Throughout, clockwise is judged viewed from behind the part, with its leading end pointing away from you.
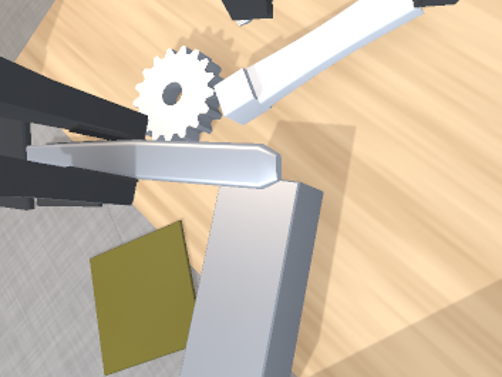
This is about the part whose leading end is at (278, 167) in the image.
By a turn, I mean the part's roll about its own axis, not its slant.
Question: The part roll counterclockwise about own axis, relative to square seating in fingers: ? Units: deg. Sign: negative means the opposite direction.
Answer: -17
